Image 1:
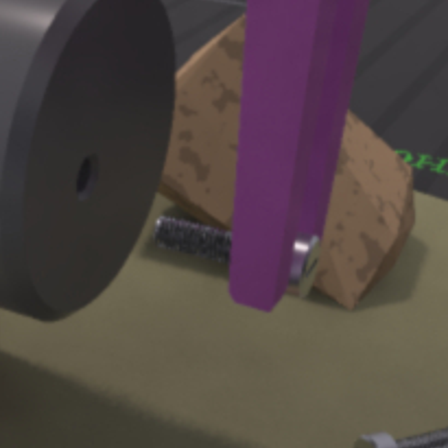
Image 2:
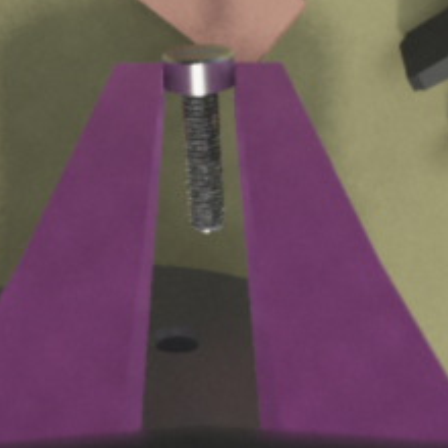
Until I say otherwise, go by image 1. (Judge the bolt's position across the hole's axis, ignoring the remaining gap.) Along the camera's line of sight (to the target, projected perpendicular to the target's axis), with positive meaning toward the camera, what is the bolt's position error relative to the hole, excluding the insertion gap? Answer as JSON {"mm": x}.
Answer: {"mm": 2}
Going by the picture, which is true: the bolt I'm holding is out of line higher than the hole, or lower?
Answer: lower
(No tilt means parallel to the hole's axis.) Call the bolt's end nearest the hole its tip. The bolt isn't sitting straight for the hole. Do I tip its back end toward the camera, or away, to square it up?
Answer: Toward
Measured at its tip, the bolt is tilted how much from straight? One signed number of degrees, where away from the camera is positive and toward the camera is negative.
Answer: -3°
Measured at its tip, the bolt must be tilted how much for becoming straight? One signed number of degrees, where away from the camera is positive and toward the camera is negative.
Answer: +3°
